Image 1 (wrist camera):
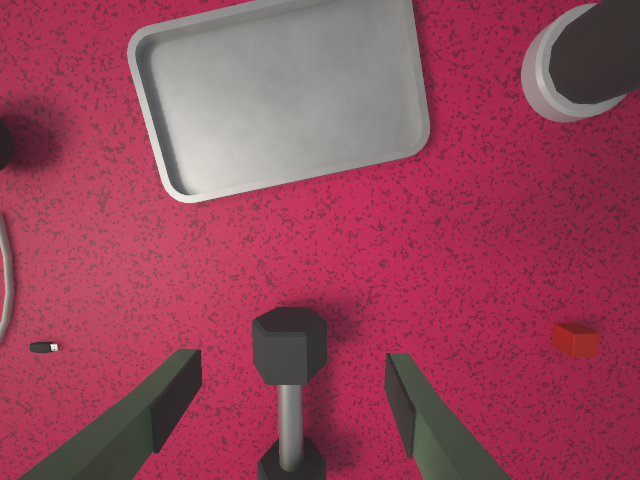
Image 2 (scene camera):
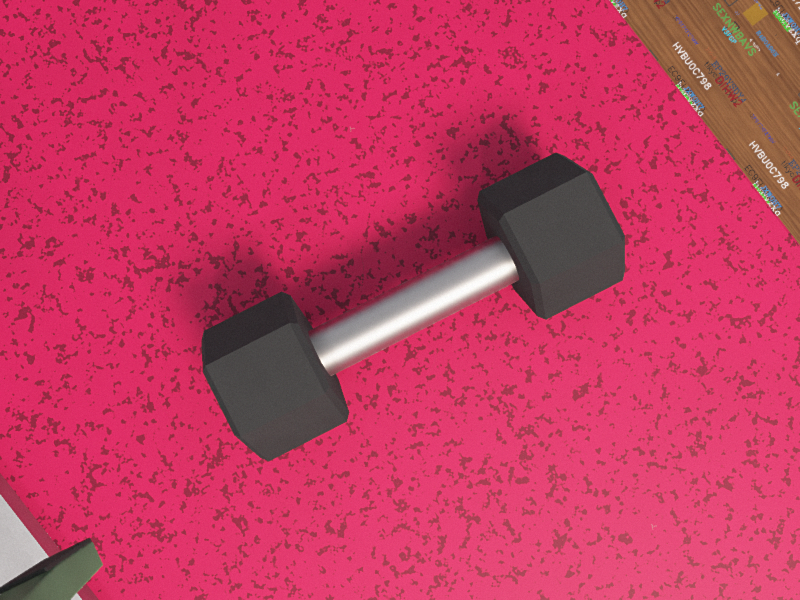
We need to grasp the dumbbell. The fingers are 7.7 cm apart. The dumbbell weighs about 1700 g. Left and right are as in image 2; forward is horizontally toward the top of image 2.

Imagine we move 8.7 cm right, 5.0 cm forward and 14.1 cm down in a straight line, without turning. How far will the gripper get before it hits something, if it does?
About 13.0 cm
